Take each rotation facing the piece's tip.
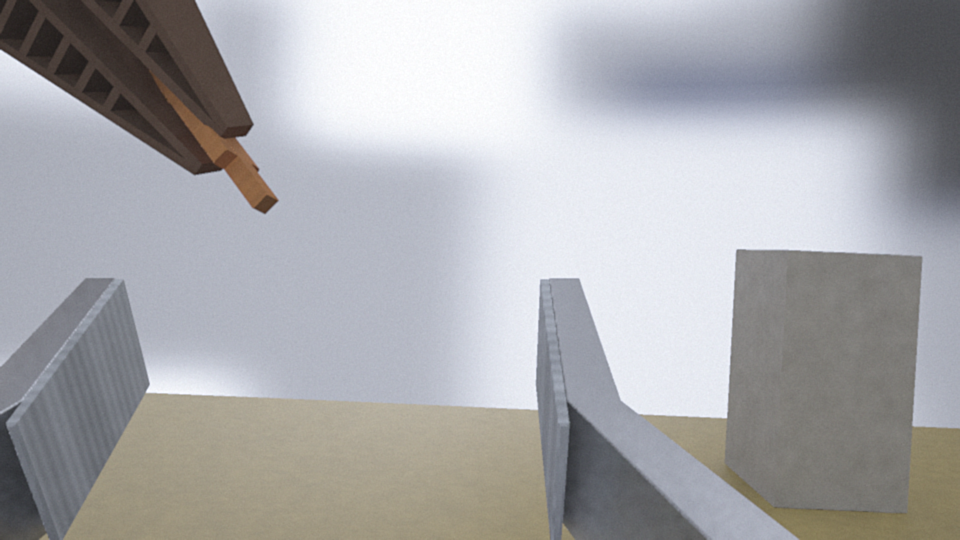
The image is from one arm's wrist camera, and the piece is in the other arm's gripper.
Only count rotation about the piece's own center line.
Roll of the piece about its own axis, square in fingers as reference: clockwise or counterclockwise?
Clockwise
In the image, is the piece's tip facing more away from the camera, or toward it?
Toward
